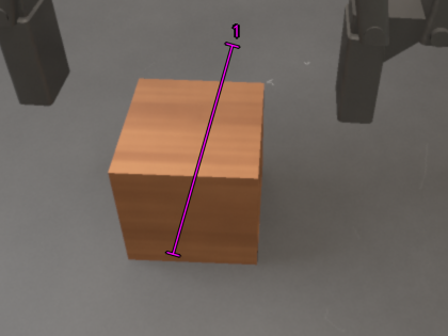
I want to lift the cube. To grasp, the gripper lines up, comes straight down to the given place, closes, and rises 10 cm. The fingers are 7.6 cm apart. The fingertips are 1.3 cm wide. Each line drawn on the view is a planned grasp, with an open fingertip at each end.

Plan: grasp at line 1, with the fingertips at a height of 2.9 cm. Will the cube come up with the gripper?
Yes
